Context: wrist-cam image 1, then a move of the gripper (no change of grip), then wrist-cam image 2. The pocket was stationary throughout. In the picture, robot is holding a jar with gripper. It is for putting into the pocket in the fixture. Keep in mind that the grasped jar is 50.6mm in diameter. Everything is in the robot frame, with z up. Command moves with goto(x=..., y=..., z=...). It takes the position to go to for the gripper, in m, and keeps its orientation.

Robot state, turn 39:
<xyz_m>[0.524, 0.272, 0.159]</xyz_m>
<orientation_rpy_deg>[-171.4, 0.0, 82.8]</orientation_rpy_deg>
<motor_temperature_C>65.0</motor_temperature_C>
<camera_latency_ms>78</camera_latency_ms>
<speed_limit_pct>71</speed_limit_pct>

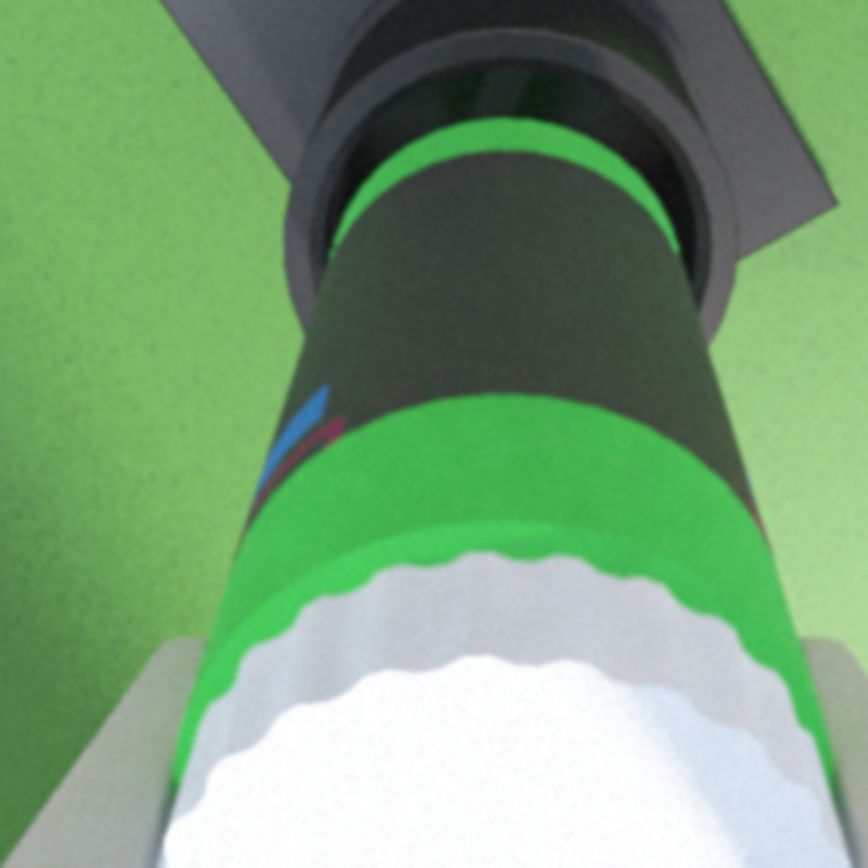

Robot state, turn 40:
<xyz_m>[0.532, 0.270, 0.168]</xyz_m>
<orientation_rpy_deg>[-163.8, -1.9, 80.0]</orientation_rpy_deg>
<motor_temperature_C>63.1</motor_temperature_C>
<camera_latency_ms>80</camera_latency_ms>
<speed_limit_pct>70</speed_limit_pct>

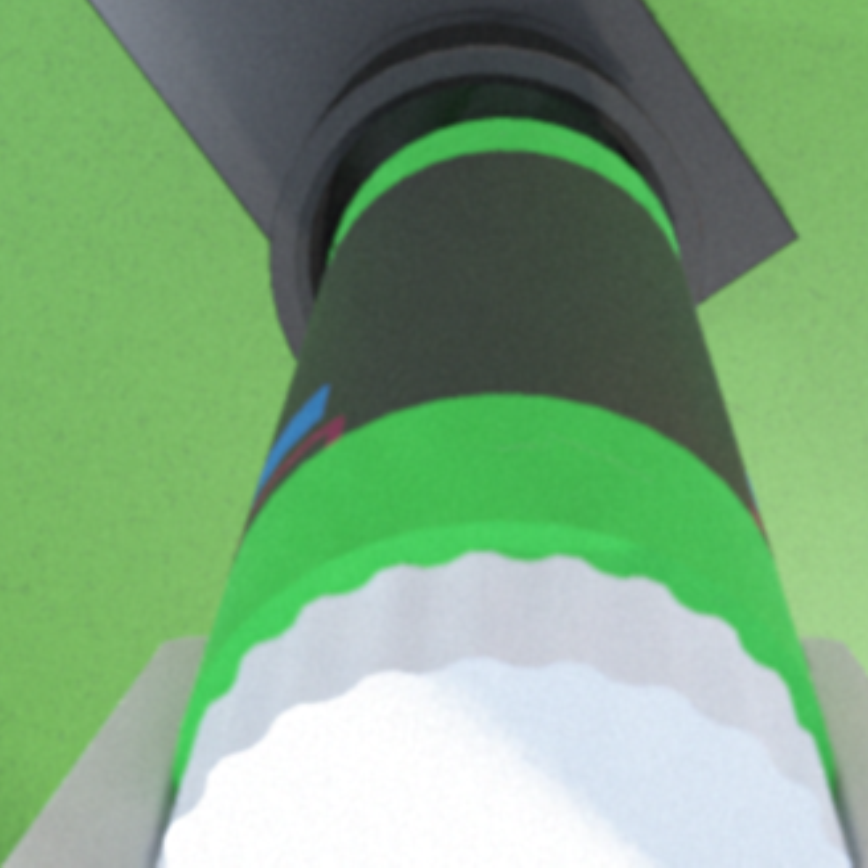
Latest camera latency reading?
80 ms

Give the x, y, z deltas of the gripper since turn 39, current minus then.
[0.008, -0.002, 0.009]
